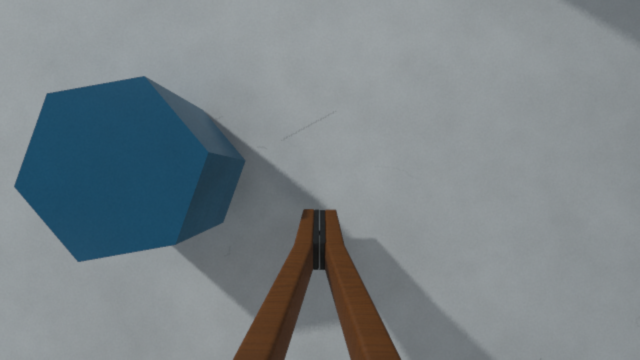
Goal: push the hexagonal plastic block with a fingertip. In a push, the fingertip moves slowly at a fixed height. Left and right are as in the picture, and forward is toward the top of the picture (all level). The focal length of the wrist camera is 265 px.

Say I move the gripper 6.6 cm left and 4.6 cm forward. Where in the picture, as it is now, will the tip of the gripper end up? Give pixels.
(172, 120)

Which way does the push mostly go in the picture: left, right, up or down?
left

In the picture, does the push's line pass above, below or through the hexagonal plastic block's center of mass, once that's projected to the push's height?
Above it

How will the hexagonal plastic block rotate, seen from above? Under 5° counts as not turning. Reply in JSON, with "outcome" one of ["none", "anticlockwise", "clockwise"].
{"outcome": "anticlockwise"}

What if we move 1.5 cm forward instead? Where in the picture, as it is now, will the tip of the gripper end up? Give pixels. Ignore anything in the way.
(319, 189)

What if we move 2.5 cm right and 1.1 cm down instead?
(370, 218)

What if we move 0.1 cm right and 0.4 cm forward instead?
(321, 214)

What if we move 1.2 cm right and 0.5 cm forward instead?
(346, 212)
